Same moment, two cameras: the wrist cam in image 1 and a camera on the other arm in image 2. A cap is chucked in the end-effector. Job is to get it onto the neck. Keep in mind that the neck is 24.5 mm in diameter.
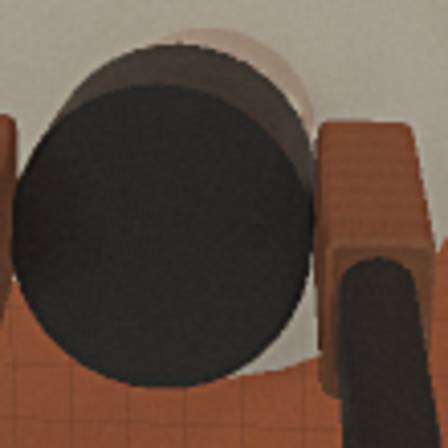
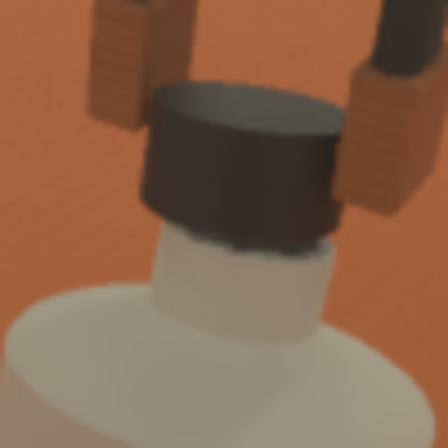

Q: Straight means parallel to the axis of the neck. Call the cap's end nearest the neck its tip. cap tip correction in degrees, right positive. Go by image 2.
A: -3
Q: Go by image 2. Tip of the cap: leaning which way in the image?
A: Right
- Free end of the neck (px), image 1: [201, 170]
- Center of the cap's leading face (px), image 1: [178, 181]
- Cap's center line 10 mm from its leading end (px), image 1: [166, 217]
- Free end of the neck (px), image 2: [250, 229]
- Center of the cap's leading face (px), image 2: [238, 209]
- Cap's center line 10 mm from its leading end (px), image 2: [249, 141]
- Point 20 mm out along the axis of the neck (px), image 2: [281, 91]
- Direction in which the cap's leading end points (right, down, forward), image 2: [-0.10, 0.94, 0.34]
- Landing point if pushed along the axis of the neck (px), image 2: [235, 225]
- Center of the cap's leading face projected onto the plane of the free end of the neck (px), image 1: [180, 173]
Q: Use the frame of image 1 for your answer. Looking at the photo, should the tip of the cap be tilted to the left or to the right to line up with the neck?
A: To the left.
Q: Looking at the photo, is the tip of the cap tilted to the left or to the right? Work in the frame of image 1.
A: To the right.
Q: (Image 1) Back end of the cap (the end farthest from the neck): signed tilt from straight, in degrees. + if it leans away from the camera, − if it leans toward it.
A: 2°
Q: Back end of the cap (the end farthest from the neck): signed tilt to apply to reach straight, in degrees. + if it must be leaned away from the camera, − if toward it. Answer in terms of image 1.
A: -2°
